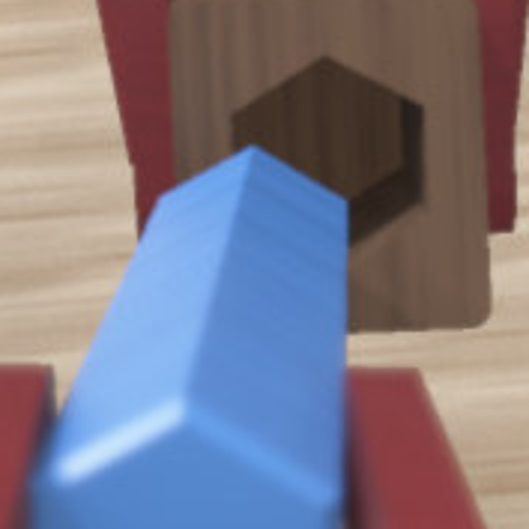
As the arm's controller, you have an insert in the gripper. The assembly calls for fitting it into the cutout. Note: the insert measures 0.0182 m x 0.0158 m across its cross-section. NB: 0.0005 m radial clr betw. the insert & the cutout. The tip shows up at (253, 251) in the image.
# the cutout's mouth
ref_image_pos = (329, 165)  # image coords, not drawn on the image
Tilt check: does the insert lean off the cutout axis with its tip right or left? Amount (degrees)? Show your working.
Tip at (253, 251)
50 mm back along its center line: (208, 458)
If it were straight, that would be at (278, 464)
The difference has a component of 69.8 px left
At about 17.0 px/mm, that's 69.8 / 17.0 = 4.1 mm
Its rear end leans asin(4.1 / 50) = 5° that way, so its tip points right
Final answer: Right, 5°

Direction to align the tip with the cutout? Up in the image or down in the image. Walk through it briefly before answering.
Tip at (253, 251), cutout at (329, 165)
Gap along the axis ≈ 3.4 mm
Pushed straight in, it lands at (252, 241)
Its miss has a component of 75.8 px down in the image
Scale that way ≈ 11.5 px/mm
Offset = 75.8 / 11.5 = 6.6 mm
Final answer: Up

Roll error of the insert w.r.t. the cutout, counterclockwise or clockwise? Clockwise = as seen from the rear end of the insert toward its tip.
Clockwise

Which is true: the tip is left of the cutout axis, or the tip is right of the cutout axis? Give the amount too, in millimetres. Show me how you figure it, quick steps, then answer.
Tip at (253, 251), cutout at (329, 165)
Gap along the axis ≈ 3.4 mm
Pushed straight in, it lands at (252, 241)
Its miss has a component of 77.0 px left
Scale that way ≈ 11.55 px/mm
Offset = 77.0 / 11.55 = 6.7 mm
Final answer: Left, 6.7 mm

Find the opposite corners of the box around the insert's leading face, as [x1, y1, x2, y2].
[170, 160, 337, 341]

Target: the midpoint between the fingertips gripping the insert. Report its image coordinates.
(198, 434)

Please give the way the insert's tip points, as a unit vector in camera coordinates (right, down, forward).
[0.11, -0.01, 0.99]

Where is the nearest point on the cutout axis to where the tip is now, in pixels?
(332, 174)
